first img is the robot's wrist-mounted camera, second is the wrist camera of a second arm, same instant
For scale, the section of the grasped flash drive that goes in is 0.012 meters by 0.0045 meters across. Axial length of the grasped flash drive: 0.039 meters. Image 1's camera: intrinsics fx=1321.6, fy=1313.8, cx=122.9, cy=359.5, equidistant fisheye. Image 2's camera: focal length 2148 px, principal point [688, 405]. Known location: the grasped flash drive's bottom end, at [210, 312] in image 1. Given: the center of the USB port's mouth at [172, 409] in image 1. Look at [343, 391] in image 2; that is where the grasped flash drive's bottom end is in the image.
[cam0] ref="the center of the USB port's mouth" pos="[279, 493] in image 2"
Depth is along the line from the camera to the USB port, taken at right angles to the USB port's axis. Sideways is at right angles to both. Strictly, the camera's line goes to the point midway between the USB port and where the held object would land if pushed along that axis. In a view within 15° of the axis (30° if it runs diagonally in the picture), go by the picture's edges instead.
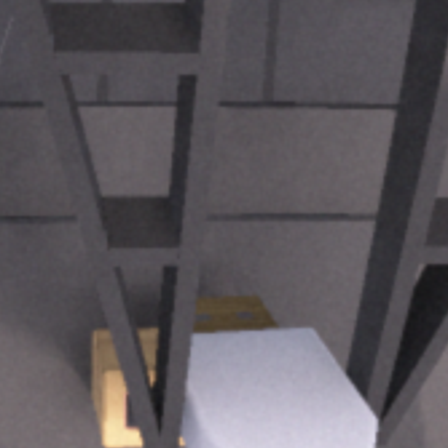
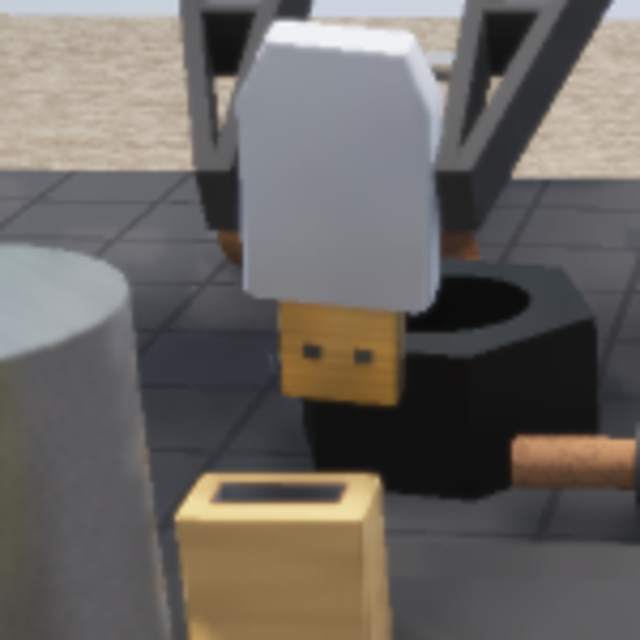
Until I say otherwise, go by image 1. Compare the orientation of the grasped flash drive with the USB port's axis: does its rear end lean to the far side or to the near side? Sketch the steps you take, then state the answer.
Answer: If it were straight, the grasped flash drive would be seen about 19° from end-on
It's seen about 30° from end-on
Its rear end leans 30 - 19 = 11° to the far side, so its tip points to the near side
=> Far side

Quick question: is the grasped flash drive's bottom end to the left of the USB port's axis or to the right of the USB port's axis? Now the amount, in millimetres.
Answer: Right, 9.6 mm

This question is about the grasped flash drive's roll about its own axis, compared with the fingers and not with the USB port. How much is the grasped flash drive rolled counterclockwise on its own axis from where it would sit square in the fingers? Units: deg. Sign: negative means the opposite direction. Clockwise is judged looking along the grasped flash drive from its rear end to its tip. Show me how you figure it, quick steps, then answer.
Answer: Across its tip, its midline runs from [163, 315] to [256, 310]
Square in the fingers, that would run from [163, 315] to [256, 309]
So it's rolled about 0°
=> 0

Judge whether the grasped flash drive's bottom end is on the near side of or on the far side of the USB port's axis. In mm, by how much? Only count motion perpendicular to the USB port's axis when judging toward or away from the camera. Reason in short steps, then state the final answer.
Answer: Image 1: tip at [210, 312], USB port at [172, 409]
Image 2: tip at [343, 391], USB port at [279, 493]
Let g be the gap along the axis, d the offset away from image 1's camera, and s the offset to the right in image 1
s ≈ 9.6 mm
In image 1 it looks -9.5 mm out along the axis: 0.37 g + 0.93 d - 0.07 s = -9.5
In image 2 it looks 10.0 mm out along the axis: 0.92 g - 0.39 d + 0.07 s = 10.0
Solving: g = 5.2 mm, d = -11.6 mm
=> Near side, 11.6 mm
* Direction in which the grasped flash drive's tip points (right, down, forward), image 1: [-0.19, -0.46, 0.87]
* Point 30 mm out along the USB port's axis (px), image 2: [253, 198]
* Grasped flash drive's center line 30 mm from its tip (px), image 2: [341, 125]
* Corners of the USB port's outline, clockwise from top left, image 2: [223, 483], [347, 484], [337, 504], [210, 503]
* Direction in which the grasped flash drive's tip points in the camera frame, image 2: [-0.08, 0.85, 0.52]
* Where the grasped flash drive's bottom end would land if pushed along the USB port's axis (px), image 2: [346, 437]
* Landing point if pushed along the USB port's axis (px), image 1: [204, 301]

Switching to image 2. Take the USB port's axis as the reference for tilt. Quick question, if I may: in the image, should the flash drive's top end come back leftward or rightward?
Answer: It should come back 3° leftward.
